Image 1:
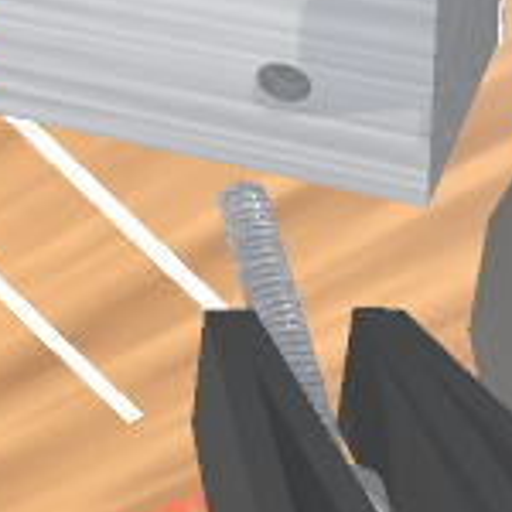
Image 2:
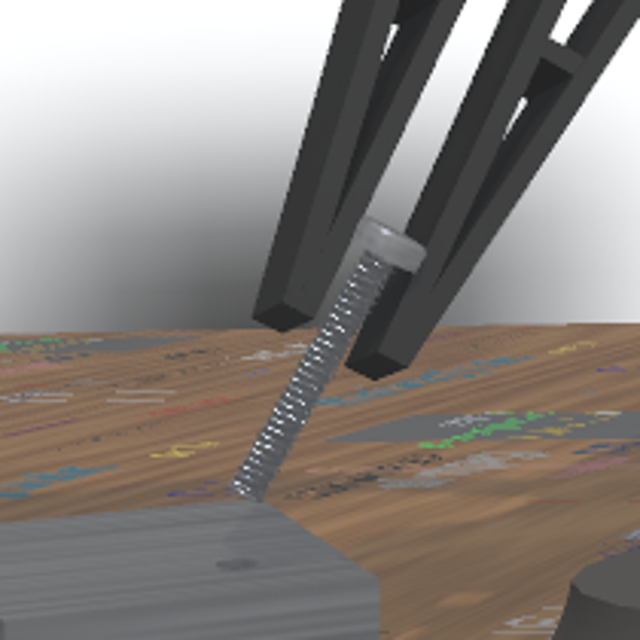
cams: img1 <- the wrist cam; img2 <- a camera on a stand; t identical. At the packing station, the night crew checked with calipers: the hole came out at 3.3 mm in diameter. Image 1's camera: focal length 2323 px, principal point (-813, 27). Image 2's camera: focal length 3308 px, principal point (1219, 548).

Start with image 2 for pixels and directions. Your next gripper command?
Tilt the held bolt's back end 30 degrees to the left and 4 degrees nearer to the camera, pivoting on its tip. Move the held bolt 1 mm to the left and 4 mm further from the camera. Then guide it straight in.

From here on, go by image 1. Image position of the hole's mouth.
(283, 82)

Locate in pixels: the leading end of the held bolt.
(241, 194)

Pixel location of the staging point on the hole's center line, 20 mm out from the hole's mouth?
(172, 307)

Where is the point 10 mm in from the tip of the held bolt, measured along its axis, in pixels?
(278, 325)

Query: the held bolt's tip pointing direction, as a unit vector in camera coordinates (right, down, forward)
[0.08, -0.73, 0.68]

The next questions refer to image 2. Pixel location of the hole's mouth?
(236, 563)

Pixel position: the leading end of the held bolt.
(244, 494)

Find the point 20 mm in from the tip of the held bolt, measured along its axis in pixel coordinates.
(372, 271)

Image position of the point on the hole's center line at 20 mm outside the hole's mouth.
(230, 315)

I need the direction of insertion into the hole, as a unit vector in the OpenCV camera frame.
[-0.05, 0.96, 0.26]

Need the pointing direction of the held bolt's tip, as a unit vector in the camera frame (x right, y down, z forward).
[-0.50, 0.86, 0.03]

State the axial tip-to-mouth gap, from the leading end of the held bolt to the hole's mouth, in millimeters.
7 mm

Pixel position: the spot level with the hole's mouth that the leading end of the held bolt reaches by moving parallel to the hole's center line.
(246, 576)

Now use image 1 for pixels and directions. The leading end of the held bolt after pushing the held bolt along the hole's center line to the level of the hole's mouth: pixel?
(275, 123)

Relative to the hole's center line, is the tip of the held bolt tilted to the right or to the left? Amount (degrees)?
Left, 30 degrees

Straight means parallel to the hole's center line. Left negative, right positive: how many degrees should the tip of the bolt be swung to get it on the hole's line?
30°

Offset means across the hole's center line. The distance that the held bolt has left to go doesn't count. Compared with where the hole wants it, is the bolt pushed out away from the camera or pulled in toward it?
Pushed out
